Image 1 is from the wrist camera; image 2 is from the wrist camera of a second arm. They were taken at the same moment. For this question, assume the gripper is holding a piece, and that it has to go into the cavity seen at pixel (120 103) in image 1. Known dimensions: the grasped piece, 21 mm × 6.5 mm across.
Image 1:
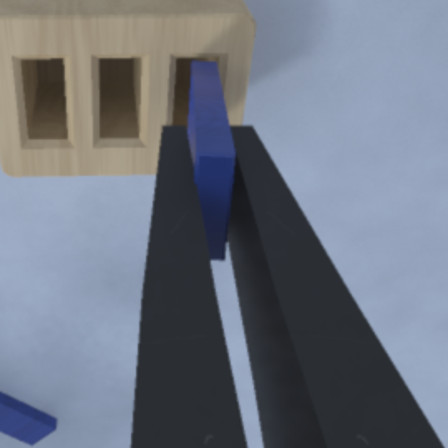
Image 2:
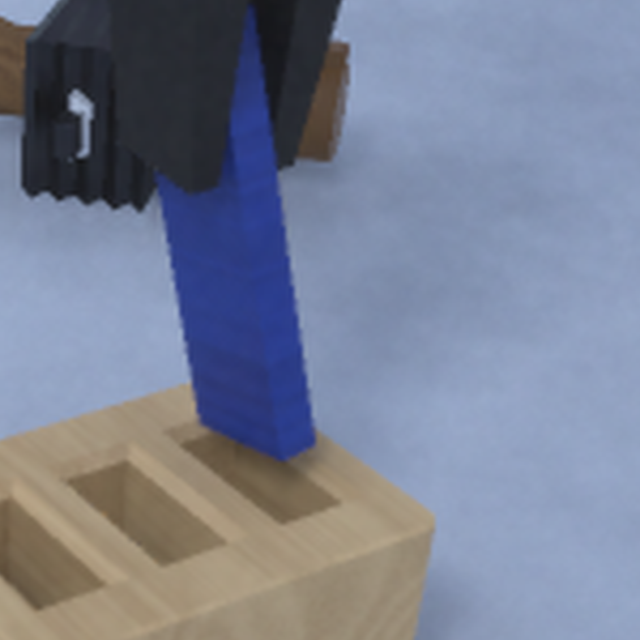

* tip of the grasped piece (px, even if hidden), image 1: (201, 98)
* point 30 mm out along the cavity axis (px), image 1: (124, 166)
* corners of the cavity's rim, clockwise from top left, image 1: (98, 61), (142, 60), (140, 141), (99, 142)
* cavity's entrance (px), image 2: (146, 500)
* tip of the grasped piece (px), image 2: (256, 437)
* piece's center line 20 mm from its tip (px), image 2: (237, 317)
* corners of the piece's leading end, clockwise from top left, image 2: (204, 426), (232, 414), (311, 448), (282, 462)
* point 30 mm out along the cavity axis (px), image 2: (160, 320)
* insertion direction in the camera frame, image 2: [-0.01, 0.81, 0.59]
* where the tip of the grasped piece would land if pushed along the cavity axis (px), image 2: (255, 451)
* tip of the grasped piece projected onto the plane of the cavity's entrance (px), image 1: (200, 93)
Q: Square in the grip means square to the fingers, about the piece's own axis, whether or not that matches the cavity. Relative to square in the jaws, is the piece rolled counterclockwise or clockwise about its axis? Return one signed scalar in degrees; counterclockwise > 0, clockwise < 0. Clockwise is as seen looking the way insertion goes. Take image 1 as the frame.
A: -1
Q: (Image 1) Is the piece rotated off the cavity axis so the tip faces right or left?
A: right
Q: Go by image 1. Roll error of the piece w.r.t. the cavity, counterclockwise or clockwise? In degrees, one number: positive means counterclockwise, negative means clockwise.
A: 0
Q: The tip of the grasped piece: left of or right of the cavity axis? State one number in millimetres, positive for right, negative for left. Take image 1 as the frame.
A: 23
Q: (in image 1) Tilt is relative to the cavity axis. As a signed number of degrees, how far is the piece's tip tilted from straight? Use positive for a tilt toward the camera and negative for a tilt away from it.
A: -14°
